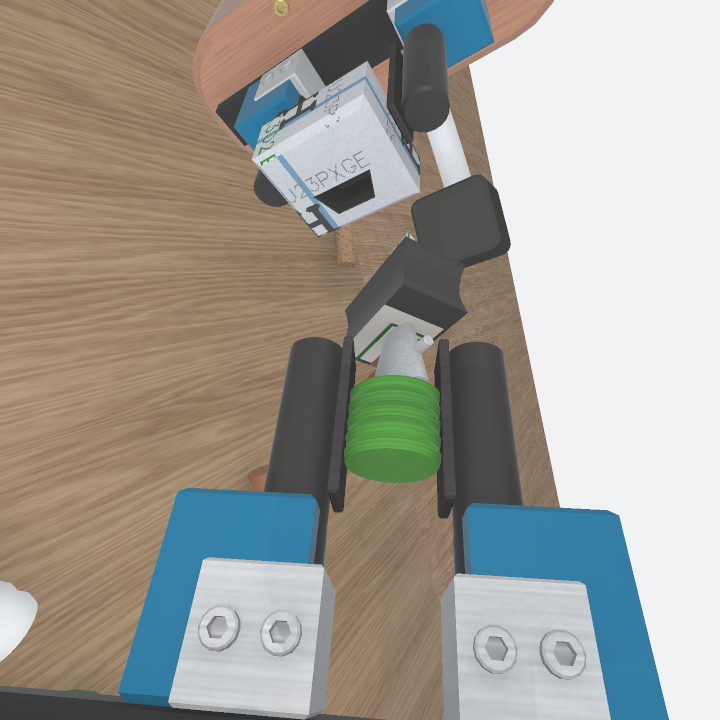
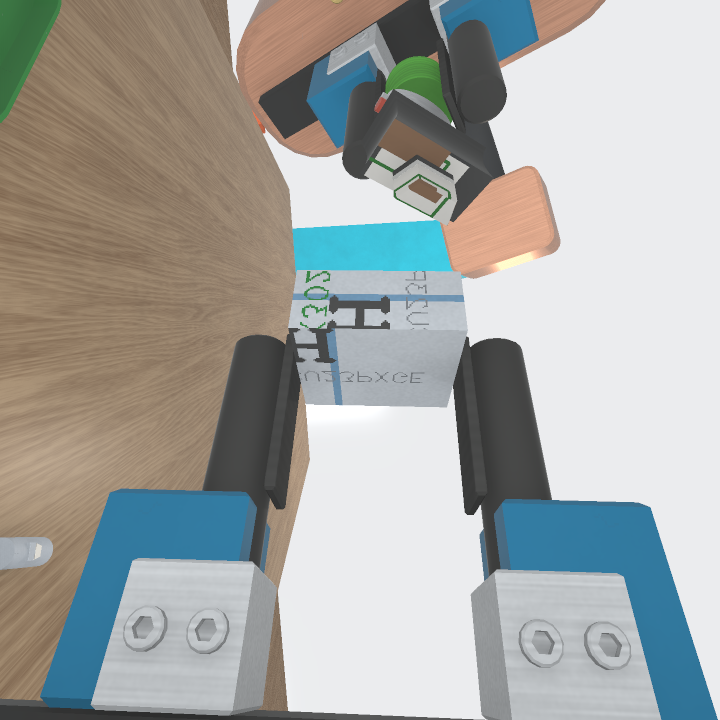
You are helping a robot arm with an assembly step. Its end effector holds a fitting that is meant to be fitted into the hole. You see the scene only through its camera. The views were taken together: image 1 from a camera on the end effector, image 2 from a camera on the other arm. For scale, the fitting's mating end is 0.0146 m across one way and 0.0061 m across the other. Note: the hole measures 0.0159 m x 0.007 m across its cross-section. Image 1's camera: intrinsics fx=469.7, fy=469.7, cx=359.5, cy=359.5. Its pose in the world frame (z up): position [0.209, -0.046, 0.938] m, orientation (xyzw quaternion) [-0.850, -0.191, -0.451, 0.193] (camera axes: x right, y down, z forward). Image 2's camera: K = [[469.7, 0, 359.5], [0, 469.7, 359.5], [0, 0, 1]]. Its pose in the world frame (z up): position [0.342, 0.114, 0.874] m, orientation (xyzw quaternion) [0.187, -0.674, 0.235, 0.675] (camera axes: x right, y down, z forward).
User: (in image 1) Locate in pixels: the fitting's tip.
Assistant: (402, 257)
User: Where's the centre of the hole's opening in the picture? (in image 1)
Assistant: (348, 195)
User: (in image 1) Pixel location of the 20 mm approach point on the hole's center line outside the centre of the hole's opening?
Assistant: (341, 251)
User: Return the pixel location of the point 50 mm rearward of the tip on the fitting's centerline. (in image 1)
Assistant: (391, 462)
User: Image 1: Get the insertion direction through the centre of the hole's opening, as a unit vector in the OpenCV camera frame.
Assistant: [0.07, -0.83, 0.55]
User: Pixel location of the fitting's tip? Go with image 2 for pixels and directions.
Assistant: (430, 203)
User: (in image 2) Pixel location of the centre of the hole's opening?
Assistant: (379, 295)
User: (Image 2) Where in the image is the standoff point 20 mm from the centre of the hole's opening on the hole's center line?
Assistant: (380, 232)
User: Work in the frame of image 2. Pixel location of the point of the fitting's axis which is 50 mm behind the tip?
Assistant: (417, 89)
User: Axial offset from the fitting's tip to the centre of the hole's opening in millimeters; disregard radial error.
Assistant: 18.3 mm
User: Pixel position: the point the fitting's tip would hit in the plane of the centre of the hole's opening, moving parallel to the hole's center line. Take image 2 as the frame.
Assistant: (434, 263)
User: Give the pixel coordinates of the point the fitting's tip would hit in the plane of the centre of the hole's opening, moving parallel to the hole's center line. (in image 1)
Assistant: (403, 205)
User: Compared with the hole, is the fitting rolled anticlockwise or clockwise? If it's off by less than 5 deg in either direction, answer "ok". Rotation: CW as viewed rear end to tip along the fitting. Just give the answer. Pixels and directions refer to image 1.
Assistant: Anticlockwise
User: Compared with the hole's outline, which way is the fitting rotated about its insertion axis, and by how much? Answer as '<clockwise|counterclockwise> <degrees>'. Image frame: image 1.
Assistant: counterclockwise 31
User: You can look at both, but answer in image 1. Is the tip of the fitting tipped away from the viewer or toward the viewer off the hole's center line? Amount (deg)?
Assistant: 0 deg
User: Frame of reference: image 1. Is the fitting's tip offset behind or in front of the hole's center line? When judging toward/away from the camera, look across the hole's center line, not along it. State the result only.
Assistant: Behind
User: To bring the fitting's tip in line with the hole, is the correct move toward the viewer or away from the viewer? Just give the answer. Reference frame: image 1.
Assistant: Toward
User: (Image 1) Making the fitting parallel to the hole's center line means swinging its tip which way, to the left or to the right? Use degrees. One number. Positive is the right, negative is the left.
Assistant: -1
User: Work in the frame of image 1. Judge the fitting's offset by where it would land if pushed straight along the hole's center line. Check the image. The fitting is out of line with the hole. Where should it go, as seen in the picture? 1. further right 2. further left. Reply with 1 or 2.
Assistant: 2
